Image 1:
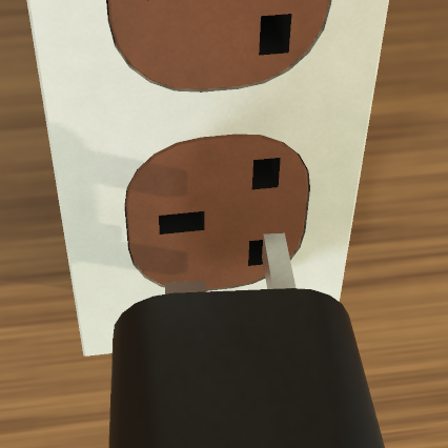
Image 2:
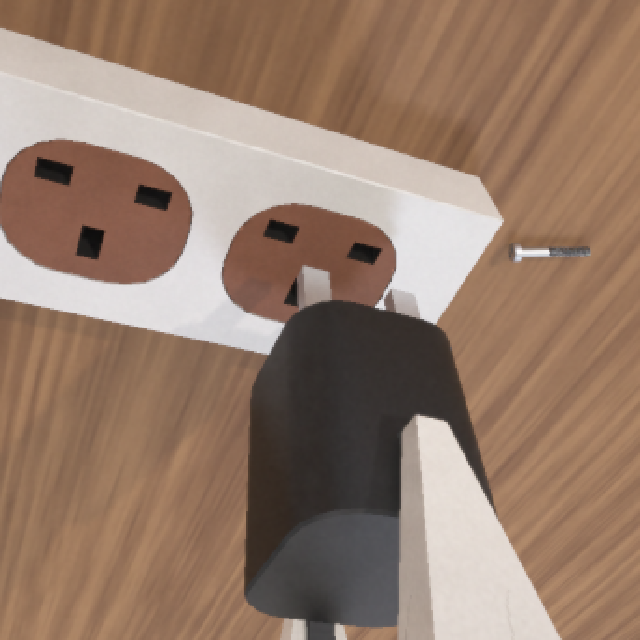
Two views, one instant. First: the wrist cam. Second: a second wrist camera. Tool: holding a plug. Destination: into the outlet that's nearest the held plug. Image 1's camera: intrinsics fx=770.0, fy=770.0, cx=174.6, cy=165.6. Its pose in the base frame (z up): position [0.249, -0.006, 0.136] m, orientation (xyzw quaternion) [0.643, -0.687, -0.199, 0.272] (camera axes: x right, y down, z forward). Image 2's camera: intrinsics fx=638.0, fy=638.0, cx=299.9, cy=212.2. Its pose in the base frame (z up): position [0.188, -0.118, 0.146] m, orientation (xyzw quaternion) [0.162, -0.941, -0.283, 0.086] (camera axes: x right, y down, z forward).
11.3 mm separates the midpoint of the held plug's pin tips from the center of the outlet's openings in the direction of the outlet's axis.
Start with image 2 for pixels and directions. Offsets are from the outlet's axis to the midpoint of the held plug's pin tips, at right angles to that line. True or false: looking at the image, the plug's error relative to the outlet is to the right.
True
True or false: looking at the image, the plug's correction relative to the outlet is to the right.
False
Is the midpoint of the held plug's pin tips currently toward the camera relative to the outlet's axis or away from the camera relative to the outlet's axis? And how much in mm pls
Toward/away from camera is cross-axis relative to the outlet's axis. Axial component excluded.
4.3 mm away
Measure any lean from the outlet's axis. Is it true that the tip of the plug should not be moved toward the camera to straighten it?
Yes
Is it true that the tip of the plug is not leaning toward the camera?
No
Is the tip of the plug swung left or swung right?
It's swung right.
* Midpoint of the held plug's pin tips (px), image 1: (222, 285)
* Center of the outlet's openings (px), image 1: (217, 219)
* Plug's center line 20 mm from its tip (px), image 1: (231, 367)
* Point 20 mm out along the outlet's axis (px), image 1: (235, 292)
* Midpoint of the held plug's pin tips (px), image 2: (340, 310)
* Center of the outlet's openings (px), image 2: (309, 271)
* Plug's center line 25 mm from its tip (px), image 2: (350, 398)
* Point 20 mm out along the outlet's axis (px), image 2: (316, 327)
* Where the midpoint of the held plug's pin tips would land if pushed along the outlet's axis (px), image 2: (335, 280)
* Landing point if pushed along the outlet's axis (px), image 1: (213, 245)
